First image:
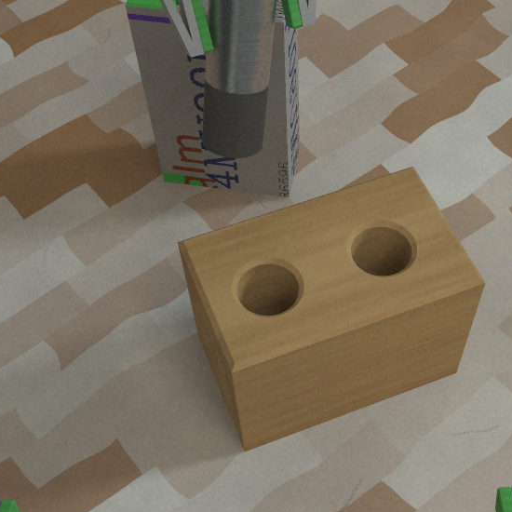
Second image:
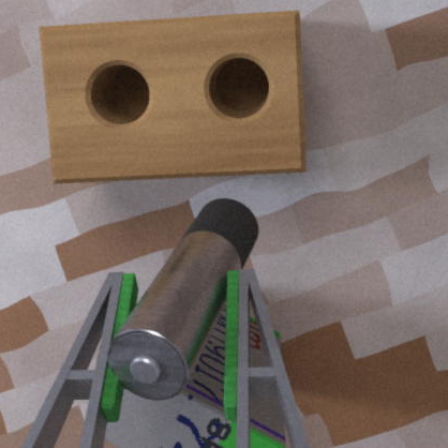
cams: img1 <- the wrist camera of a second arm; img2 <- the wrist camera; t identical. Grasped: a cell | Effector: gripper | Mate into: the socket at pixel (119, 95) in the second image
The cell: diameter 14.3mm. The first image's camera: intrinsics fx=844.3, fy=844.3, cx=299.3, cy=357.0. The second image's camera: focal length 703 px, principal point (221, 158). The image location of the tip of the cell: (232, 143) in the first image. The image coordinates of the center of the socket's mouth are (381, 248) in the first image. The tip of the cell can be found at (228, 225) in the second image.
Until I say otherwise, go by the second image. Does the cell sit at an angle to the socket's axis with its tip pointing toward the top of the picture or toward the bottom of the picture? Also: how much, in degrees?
up, 14 degrees

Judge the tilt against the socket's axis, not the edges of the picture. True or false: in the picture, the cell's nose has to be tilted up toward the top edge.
False

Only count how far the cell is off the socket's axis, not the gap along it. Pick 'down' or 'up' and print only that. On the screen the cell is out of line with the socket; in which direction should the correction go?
up
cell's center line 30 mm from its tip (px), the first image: (241, 16)
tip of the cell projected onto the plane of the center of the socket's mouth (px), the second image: (232, 210)
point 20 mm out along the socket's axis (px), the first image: (388, 193)
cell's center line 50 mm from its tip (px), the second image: (146, 366)
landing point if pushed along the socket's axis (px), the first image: (237, 190)

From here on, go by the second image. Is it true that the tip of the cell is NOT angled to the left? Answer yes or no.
yes
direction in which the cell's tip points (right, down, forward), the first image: [-0.12, 0.73, 0.67]

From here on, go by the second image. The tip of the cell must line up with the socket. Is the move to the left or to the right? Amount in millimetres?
left, 28.0 mm

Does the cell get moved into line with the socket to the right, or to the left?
left
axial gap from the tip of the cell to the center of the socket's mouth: 16.8 mm
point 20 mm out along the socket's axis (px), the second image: (100, 99)
